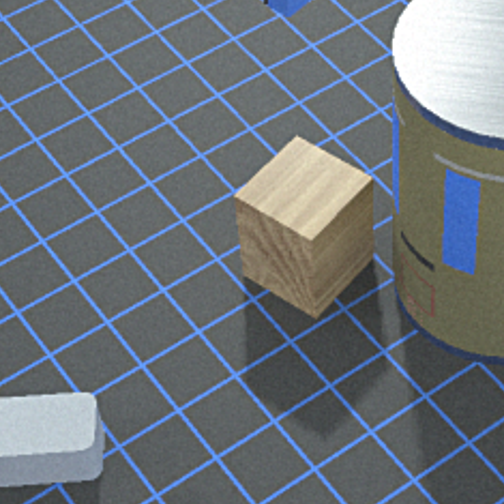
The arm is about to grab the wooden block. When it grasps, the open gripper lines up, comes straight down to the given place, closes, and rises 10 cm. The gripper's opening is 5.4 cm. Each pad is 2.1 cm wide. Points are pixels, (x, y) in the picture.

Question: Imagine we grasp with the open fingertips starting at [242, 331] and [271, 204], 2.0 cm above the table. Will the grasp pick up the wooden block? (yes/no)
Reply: no
